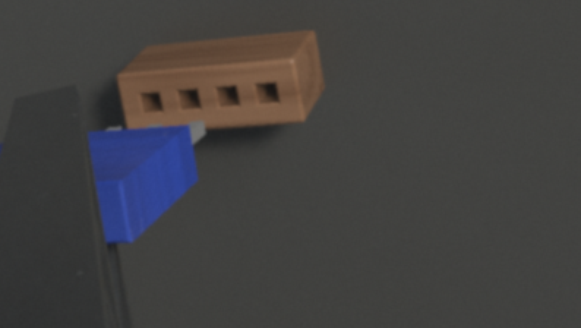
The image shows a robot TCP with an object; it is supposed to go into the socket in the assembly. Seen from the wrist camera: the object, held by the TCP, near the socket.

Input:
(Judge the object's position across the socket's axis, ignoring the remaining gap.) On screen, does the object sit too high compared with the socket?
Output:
Yes

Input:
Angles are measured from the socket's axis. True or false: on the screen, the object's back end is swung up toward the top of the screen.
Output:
True

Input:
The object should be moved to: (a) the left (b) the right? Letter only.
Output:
b

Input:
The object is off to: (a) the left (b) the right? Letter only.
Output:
a
